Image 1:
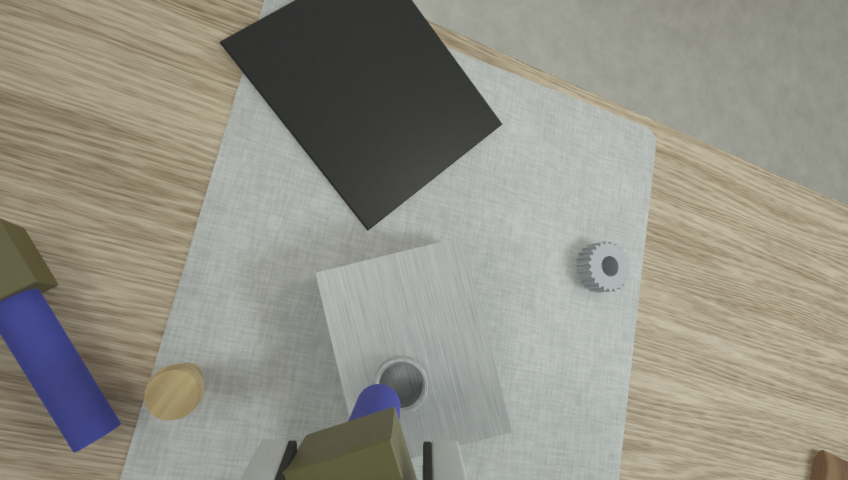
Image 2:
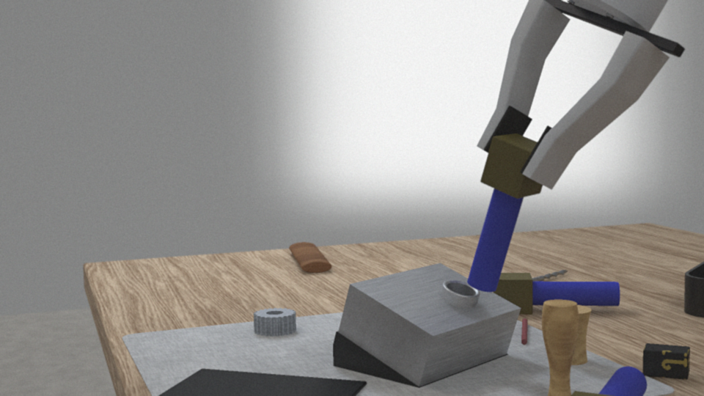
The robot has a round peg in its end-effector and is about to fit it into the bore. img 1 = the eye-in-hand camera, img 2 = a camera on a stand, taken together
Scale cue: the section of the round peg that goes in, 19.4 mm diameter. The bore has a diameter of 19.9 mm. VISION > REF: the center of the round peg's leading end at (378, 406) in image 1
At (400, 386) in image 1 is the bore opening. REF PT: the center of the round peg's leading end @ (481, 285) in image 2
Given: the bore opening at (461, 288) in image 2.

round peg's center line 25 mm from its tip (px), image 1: (374, 423)
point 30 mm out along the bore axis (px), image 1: (399, 403)
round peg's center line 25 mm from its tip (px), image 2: (491, 250)
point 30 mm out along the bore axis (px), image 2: (473, 246)
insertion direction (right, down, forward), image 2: [-0.22, 0.92, 0.33]
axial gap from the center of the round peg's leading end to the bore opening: 6.7 mm
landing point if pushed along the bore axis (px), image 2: (479, 294)
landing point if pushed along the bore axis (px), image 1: (379, 402)

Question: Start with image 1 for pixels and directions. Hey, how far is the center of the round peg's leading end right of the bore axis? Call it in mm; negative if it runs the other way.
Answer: -9.6

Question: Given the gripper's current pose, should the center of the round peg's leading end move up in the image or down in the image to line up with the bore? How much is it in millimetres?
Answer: 7.2 mm up

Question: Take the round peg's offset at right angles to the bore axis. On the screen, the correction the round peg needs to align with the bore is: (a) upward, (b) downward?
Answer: (a) upward

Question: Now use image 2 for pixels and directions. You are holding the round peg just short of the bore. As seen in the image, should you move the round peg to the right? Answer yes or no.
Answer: No

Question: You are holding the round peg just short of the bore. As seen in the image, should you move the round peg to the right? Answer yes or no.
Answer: No
